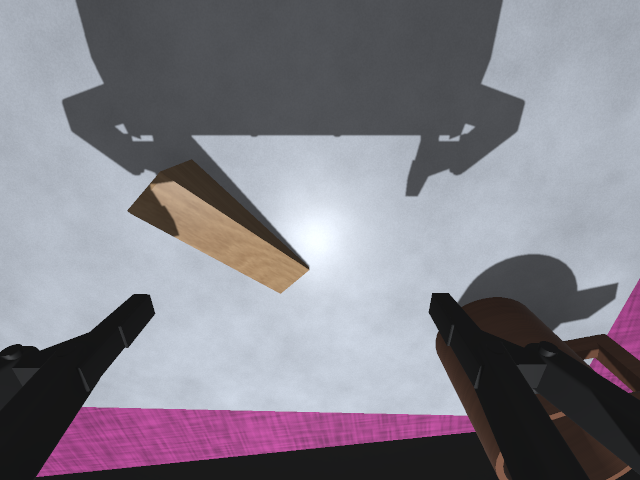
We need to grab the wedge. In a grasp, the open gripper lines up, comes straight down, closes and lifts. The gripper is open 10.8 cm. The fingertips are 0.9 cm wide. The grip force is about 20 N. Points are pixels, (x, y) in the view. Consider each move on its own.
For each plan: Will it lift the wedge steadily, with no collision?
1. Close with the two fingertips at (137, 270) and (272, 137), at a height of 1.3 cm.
Yes
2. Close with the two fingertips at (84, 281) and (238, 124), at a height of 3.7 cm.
No
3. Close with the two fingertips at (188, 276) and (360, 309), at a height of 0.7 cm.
No
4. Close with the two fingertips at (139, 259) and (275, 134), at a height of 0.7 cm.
Yes
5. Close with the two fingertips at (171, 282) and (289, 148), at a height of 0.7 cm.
Yes
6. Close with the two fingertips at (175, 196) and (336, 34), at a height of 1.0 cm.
No
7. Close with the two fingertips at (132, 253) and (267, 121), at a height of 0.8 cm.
Yes
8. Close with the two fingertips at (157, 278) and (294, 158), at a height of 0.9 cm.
Yes
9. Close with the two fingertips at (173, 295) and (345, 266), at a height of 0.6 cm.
No
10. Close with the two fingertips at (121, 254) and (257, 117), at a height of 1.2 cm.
Yes
